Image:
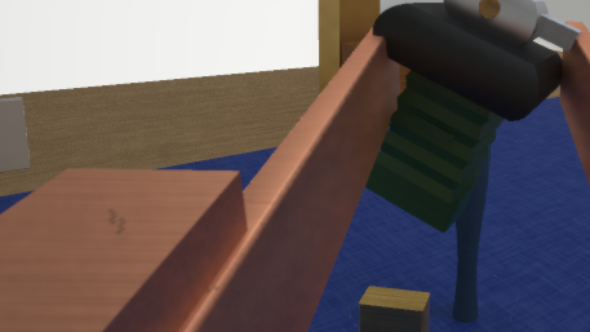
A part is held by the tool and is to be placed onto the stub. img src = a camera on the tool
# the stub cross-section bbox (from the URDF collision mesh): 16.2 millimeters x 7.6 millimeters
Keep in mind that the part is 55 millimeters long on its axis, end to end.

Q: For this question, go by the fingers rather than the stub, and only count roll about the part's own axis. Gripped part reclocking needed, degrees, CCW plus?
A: +19°

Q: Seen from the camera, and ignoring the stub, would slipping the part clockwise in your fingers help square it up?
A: No

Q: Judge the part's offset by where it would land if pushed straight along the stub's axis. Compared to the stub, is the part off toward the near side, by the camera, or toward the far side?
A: Toward the near side, 0.9 mm.

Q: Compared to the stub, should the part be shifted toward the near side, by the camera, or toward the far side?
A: Toward the far side, 0.9 mm.

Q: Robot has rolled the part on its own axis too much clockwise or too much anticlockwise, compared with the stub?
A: clockwise

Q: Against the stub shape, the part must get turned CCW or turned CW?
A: CCW

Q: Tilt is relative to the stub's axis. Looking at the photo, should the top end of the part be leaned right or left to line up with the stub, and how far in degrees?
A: Left, 20°

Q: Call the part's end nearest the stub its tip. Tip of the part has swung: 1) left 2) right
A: 1

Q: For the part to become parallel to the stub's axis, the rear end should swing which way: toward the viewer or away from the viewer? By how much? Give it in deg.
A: Away, 7 degrees

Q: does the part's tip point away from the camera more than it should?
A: yes

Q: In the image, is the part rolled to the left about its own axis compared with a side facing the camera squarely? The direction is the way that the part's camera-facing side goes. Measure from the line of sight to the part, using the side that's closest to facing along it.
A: Yes
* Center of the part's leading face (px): (415, 199)
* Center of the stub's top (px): (395, 298)
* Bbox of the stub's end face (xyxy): [358, 285, 430, 311]
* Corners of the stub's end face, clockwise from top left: (369, 285), (430, 292), (423, 311), (358, 303)
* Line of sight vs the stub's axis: 56 degrees
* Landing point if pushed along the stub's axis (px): (413, 299)
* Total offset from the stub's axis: 0.0046 m
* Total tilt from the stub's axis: 21 degrees
